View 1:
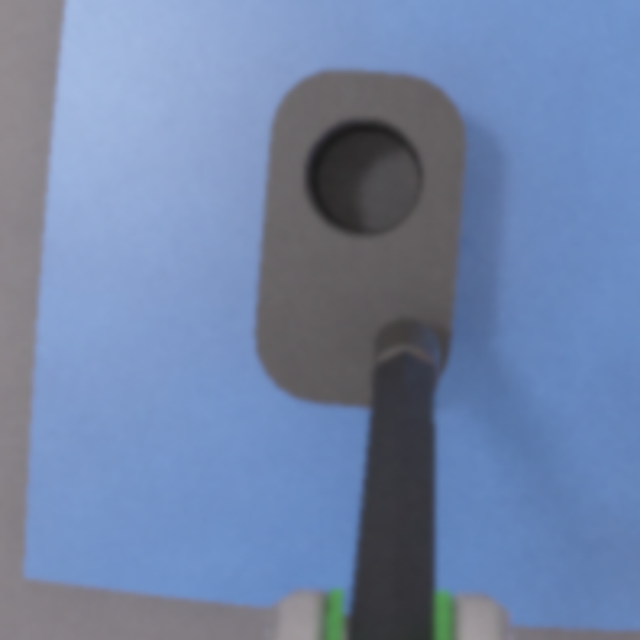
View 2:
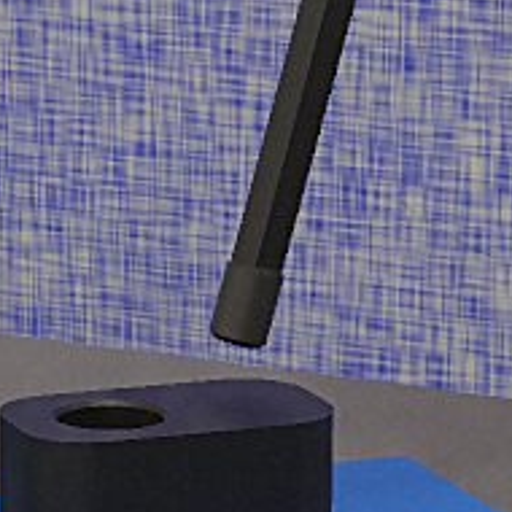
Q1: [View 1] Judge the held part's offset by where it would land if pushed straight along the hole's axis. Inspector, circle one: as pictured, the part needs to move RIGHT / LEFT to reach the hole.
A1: Left
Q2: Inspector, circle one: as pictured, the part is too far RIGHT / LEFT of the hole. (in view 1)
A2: Right
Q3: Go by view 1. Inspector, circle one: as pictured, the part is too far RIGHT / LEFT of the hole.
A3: Right
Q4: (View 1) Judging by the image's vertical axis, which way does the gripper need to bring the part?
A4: Up
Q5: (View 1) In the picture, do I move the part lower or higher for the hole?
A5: Move it higher in the picture.
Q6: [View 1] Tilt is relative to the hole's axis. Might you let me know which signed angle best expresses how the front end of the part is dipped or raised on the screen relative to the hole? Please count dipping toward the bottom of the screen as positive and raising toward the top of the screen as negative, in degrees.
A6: -16°
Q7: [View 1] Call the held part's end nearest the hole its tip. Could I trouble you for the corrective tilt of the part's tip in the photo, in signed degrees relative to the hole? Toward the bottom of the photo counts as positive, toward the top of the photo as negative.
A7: +16°
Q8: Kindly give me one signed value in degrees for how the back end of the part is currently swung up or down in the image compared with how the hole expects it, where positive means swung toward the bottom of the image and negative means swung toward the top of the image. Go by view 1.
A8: +16°
